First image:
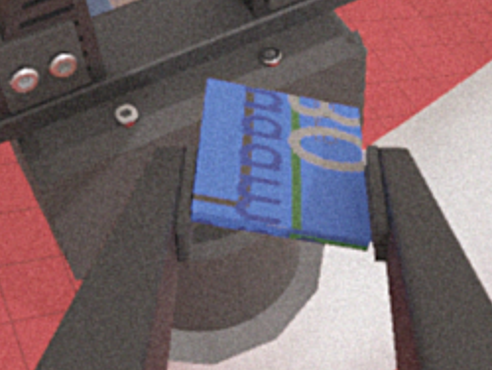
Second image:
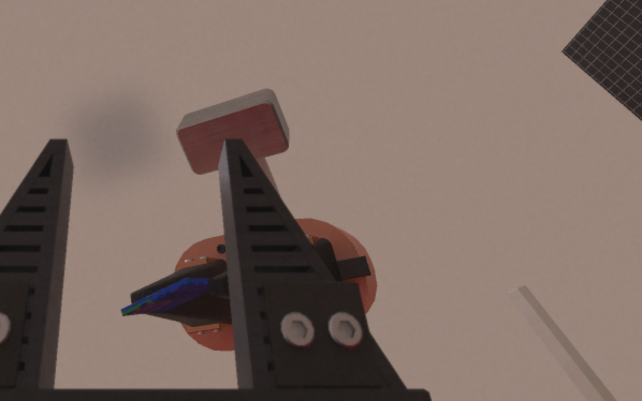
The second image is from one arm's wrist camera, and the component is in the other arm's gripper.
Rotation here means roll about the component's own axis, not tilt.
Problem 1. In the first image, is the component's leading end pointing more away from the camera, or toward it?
away
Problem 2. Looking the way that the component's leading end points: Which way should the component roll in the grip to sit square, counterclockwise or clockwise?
counterclockwise
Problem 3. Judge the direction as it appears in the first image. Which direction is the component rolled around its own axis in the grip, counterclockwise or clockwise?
clockwise
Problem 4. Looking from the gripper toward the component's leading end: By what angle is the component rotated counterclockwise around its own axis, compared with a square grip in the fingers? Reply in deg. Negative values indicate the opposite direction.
-13
